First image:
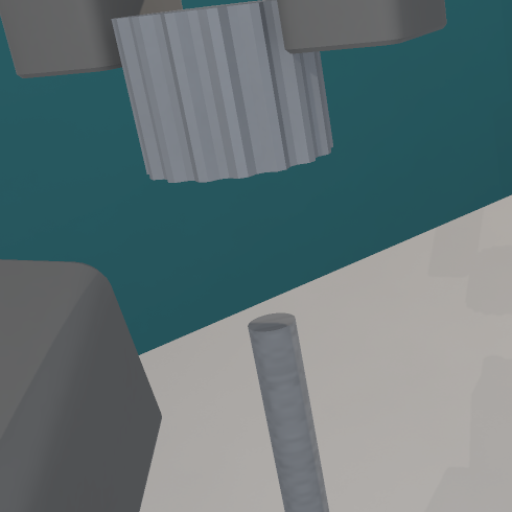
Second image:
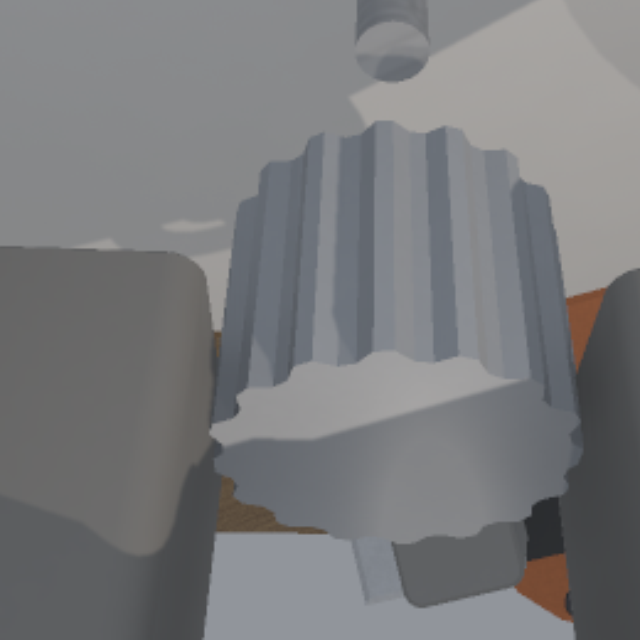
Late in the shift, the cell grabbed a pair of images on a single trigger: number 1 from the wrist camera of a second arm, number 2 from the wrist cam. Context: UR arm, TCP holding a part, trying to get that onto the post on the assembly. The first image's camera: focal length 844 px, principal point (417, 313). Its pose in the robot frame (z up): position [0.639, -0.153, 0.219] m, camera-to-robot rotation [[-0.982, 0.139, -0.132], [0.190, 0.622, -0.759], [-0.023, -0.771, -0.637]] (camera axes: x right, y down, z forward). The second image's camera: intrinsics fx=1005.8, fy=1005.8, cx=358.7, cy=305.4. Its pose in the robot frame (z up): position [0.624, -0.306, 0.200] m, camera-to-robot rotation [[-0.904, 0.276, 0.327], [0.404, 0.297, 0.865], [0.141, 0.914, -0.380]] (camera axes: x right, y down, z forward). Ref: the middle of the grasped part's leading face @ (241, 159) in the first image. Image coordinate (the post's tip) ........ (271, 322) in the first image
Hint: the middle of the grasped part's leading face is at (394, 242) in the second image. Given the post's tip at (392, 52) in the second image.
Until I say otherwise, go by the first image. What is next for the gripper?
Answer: It's lined up and straight, so slide it straight on.

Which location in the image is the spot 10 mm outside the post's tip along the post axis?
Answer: (257, 248)

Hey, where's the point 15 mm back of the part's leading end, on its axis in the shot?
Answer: (217, 28)

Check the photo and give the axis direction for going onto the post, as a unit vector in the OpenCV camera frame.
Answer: [0.11, 0.92, 0.37]

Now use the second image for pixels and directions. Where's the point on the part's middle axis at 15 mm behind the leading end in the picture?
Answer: (395, 427)

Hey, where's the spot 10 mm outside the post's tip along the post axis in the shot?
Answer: (392, 134)

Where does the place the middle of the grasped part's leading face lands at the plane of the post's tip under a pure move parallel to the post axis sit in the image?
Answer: (393, 52)

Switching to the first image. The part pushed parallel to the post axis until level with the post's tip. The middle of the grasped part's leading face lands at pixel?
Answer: (272, 321)
